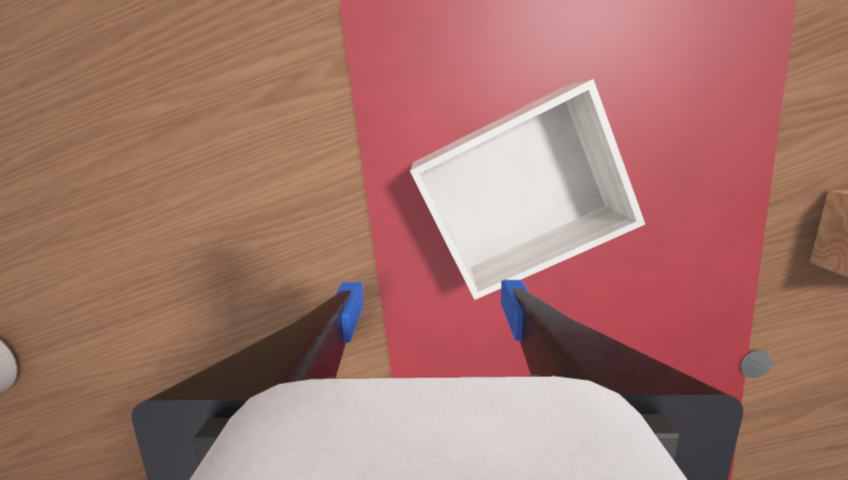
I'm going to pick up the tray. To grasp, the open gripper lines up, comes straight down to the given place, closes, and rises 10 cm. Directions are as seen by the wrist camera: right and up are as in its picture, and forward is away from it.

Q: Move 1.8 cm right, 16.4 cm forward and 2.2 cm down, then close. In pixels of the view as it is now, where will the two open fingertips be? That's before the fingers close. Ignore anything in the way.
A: (417, 294) and (484, 293)

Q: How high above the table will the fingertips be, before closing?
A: 1.0 cm

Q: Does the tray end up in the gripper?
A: No.

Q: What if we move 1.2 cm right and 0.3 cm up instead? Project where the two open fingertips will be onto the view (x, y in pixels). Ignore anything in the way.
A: (396, 287) and (533, 285)

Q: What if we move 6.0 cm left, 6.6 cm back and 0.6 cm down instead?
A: (42, 359) and (278, 356)
